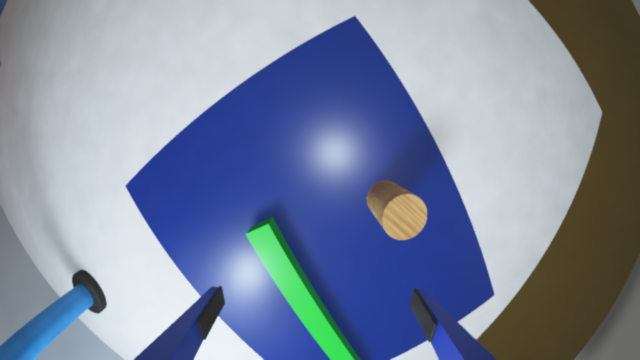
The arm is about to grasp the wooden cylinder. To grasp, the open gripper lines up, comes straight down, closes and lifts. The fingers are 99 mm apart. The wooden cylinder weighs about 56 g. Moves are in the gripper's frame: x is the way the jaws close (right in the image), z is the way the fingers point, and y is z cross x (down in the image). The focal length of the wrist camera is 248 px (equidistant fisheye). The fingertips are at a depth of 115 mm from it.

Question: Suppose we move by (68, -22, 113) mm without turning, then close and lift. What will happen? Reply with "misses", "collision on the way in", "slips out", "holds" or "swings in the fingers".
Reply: holds

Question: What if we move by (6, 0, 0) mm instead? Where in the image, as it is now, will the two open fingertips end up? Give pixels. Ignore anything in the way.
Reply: (233, 295) and (420, 295)

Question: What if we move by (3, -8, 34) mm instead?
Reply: (244, 253) and (400, 255)

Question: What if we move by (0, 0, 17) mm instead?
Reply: (233, 278) and (402, 280)

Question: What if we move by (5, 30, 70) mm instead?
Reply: (263, 276) and (384, 277)

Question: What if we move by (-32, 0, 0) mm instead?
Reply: (174, 286) and (352, 300)

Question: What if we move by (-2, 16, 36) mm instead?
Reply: (241, 283) and (387, 285)

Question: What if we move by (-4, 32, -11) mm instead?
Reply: (221, 348) and (399, 352)

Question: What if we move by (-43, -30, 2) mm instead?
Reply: (148, 235) and (331, 247)
